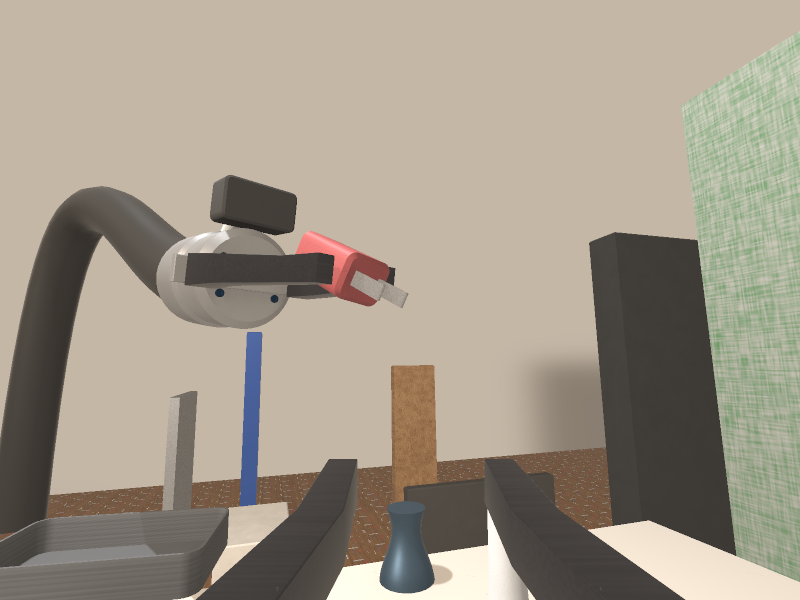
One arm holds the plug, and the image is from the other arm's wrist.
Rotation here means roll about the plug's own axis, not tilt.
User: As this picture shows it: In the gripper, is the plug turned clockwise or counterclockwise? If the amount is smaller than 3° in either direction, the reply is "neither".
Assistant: Clockwise

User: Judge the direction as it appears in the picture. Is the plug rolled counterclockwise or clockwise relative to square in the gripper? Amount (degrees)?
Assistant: Clockwise, 8°
